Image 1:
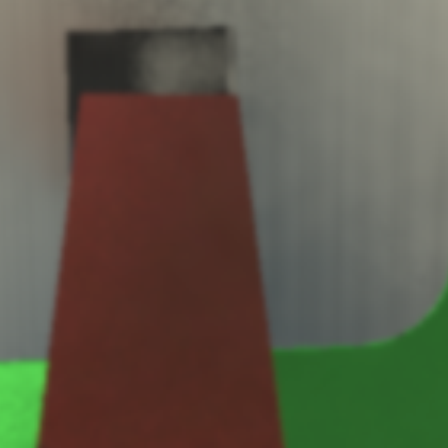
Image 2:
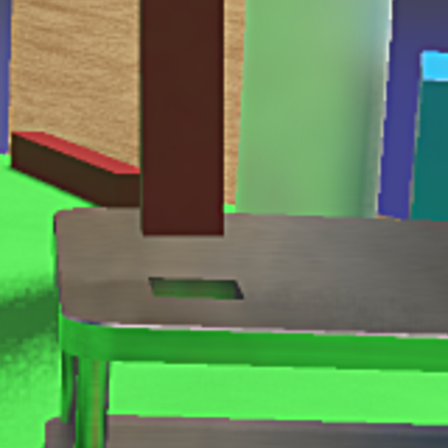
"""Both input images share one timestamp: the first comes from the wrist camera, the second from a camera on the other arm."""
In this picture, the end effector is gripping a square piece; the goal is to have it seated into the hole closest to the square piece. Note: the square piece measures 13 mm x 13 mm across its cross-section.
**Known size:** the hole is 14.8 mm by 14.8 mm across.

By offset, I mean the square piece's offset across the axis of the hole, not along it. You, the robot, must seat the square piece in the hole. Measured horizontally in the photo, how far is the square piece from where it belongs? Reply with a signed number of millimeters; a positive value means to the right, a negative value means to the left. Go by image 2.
-2.9 mm
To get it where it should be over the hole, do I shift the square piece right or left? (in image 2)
right
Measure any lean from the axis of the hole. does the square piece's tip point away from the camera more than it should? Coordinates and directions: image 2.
no
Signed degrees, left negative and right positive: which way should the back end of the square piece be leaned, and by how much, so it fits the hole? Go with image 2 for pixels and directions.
+3.4°
